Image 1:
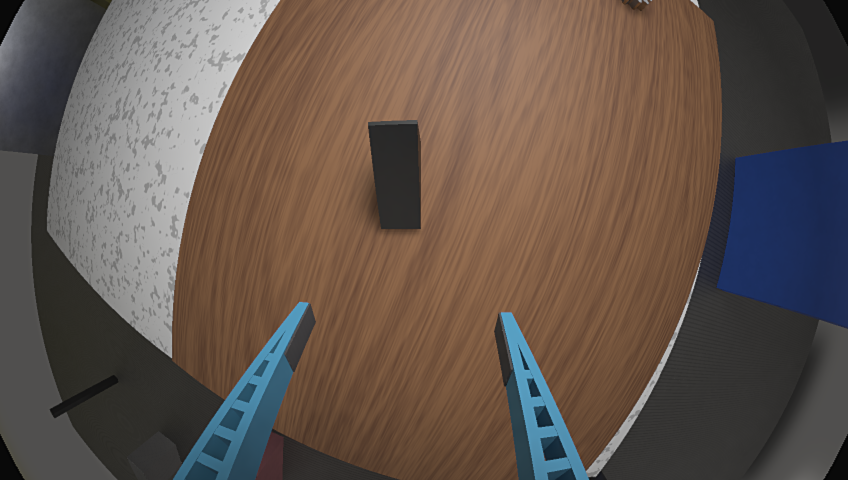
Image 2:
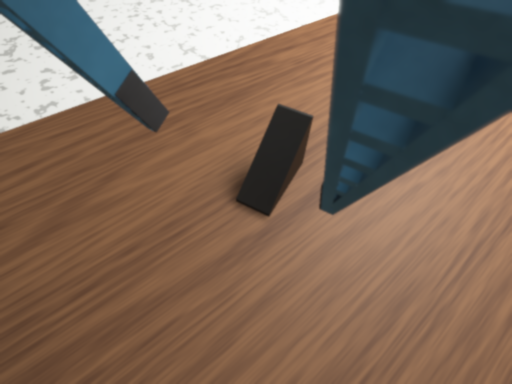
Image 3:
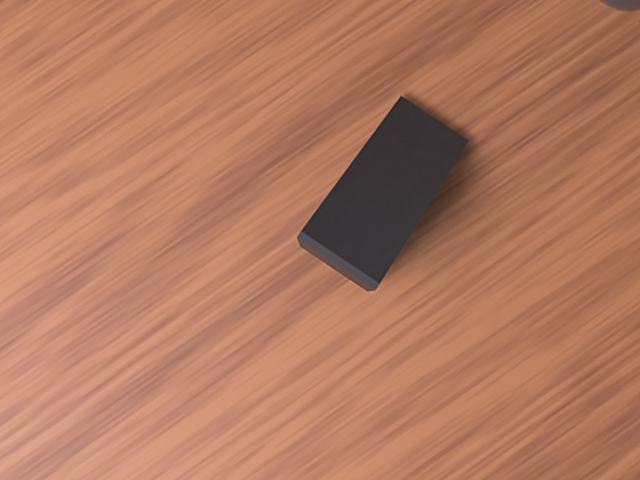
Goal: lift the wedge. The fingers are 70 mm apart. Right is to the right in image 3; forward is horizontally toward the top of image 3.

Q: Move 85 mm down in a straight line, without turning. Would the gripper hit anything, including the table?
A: Yes
